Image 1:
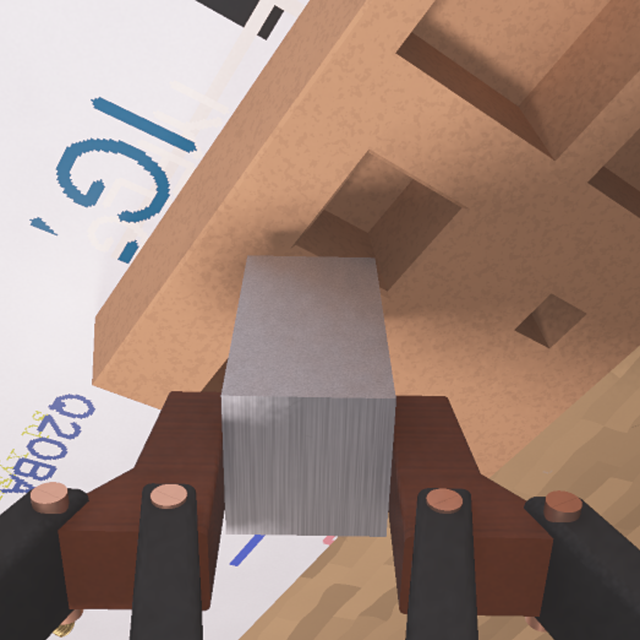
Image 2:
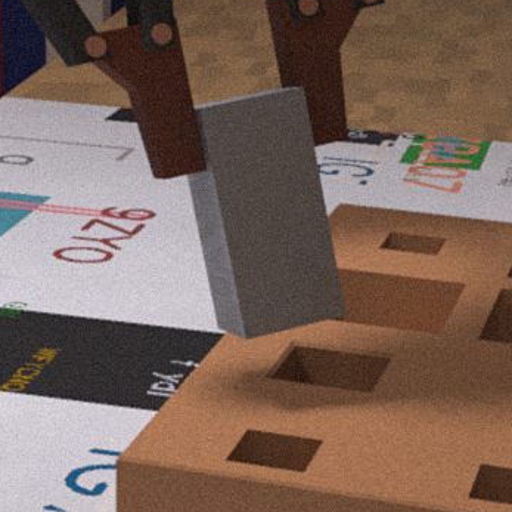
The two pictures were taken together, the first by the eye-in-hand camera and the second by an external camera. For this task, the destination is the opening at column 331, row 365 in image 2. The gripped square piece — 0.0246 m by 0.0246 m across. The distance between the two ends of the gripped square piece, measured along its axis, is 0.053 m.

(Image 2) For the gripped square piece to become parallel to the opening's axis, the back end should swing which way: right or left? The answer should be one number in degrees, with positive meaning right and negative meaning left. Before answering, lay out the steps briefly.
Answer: Tip at [280, 322]
50 mm back along its center line: [239, 112]
If it were straight, that would be at [289, 114]
The difference has a component of 51.3 px left
At about 4.37 px/mm, that's 51.3 / 4.37 = 11.7 mm
Its back end leans asin(11.7 / 50) = 14° that way, so its tip points right
Answer: 14
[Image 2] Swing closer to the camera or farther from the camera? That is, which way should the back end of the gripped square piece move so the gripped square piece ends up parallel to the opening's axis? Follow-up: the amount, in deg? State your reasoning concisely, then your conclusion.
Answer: If it were straight, the gripped square piece would be seen about 70° from end-on
It's seen about 81° from end-on
Its back end leans 81 - 70 = 11° farther from the camera, so its tip points closer to the camera
Answer: Closer, 11°
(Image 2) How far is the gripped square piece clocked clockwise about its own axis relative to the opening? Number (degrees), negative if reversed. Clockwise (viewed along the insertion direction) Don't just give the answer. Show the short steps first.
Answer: Across its tip, its midline runs from [231, 334] to [329, 310]
Matched to the opening, that would run from [232, 329] to [330, 315]
So it's rolled about 34° counterclockwise
Answer: -34
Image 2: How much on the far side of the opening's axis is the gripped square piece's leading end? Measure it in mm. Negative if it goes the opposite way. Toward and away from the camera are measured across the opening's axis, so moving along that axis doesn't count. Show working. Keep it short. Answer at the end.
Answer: Image 2: tip at [280, 322], opening at [331, 365]
Image 1: tip at [310, 314], opening at [379, 229]
Let g be the gap along the axis, d the offset away from image 2's camera, and s the offset to the right in image 2
s ≈ -12.8 mm
In image 2 it looks 9.6 mm out along the axis: 0.93 g + 0.37 d + 0.01 s = 9.6
In image 1 it looks 11.0 mm out along the axis: 0.6 g - 0.6 d + 0.53 s = 11.0
Solving: g = 15.9 mm, d = -13.7 mm
Answer: -13.7
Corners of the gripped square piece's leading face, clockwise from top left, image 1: [247, 255], [374, 257], [368, 369], [249, 367]
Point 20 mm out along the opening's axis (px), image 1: [401, 288]
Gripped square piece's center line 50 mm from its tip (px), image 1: [307, 457]
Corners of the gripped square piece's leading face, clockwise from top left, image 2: [218, 328], [312, 305], [346, 315], [246, 340]
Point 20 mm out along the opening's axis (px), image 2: [335, 289]
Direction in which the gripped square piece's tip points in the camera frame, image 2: [0.19, 0.96, 0.18]
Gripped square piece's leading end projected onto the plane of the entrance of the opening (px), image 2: [278, 384]
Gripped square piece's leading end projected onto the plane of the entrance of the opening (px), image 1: [299, 266]
